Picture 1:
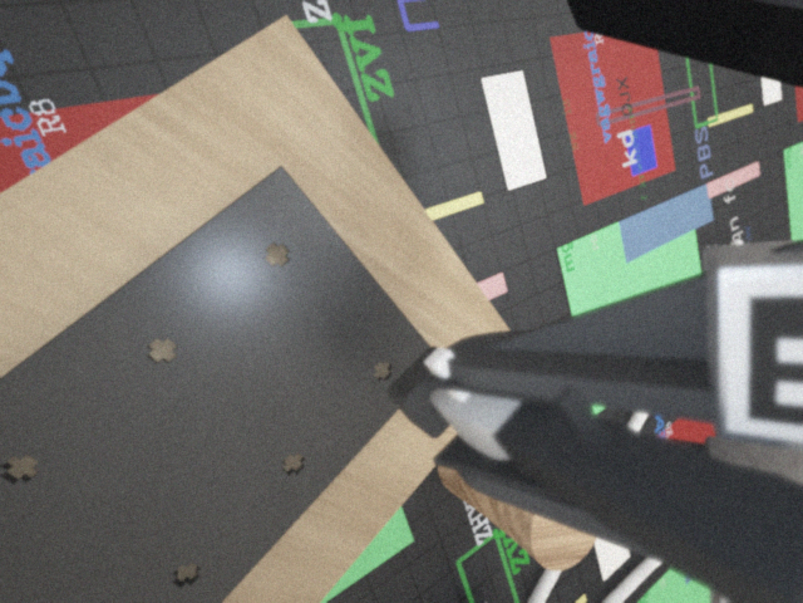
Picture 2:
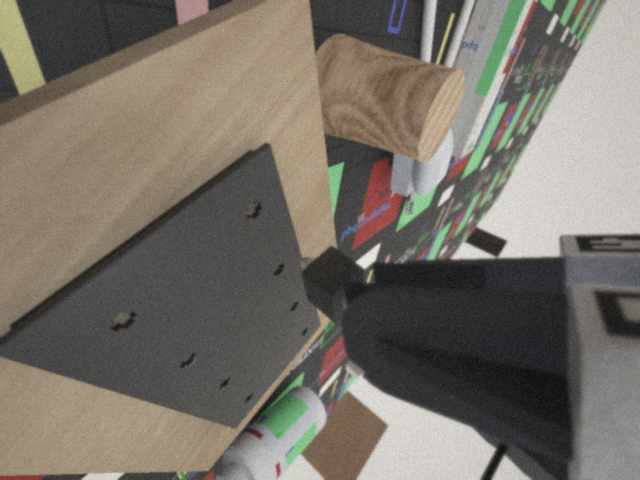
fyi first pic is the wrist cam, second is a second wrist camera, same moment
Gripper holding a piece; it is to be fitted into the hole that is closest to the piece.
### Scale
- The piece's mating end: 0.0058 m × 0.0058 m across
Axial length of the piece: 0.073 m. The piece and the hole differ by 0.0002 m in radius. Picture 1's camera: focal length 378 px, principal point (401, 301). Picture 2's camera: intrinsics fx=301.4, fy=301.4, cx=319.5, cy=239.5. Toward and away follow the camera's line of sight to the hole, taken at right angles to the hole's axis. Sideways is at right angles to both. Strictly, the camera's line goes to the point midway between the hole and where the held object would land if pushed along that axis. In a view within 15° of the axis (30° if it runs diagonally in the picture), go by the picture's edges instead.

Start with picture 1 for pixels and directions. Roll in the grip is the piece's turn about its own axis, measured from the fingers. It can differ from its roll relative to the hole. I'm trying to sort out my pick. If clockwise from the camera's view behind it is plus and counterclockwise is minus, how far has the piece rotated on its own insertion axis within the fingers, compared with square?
-30°
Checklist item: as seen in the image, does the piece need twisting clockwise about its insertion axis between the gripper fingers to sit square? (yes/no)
Yes
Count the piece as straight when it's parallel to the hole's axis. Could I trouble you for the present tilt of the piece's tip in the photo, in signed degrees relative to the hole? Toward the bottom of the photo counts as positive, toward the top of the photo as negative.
+2°
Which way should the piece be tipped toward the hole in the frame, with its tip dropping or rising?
rising
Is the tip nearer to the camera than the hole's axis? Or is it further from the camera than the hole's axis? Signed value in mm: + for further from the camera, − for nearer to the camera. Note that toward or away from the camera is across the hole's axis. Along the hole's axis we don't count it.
-5.1
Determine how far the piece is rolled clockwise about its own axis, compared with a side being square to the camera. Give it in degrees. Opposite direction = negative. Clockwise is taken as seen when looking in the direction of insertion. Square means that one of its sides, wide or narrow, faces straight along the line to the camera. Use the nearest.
23
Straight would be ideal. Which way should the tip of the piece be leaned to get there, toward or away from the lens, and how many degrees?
Toward the lens, 4°
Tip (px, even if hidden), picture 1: (412, 379)
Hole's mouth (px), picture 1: (383, 371)
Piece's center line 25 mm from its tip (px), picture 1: (466, 404)
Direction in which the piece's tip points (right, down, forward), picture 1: [-0.37, 0.00, 0.93]
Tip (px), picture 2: (303, 261)
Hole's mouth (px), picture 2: (254, 210)
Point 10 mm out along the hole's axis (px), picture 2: (275, 224)
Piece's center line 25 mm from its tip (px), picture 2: (374, 317)
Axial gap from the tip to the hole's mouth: 27.1 mm
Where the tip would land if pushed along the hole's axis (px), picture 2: (241, 219)
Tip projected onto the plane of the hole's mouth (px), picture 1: (374, 357)
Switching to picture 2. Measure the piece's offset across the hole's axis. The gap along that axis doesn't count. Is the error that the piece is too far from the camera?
No
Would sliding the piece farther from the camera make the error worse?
No
